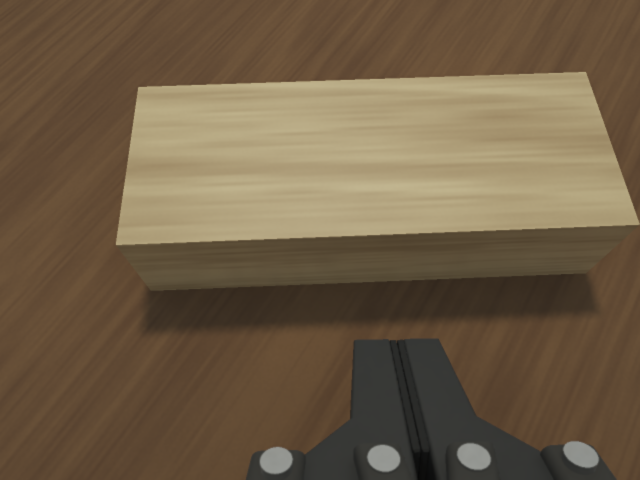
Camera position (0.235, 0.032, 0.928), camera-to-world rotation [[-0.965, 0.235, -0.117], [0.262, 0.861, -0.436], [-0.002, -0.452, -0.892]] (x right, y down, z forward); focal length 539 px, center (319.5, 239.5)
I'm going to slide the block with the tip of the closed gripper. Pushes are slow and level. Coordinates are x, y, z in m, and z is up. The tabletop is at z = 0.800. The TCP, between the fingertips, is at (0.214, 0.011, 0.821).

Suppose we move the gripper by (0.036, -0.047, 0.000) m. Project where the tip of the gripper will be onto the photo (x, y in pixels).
(178, 207)

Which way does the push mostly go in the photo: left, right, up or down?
left

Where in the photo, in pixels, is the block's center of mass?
(366, 182)

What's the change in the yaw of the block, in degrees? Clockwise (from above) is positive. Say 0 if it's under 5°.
13

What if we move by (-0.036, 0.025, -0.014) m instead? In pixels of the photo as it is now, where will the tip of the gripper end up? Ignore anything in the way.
(588, 453)

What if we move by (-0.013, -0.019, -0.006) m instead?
(417, 276)
